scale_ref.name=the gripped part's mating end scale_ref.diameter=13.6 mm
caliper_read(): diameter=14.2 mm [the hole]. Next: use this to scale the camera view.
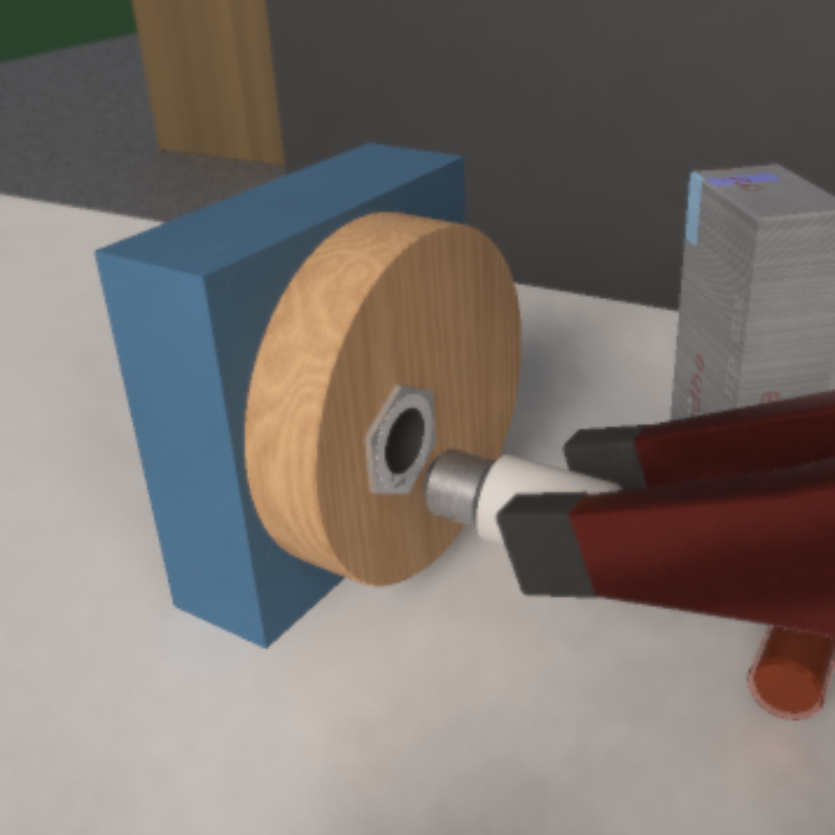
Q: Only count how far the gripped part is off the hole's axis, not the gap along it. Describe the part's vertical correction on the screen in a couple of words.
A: Move it up
